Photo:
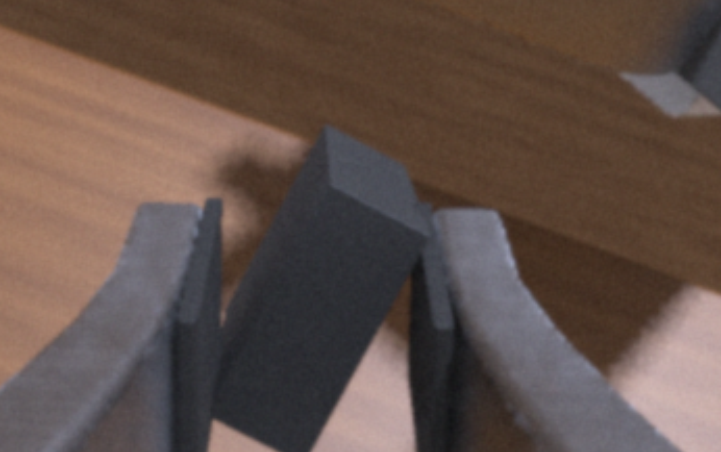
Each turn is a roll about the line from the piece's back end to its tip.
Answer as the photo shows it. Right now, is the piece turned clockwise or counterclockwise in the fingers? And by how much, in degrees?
Clockwise, 27 degrees
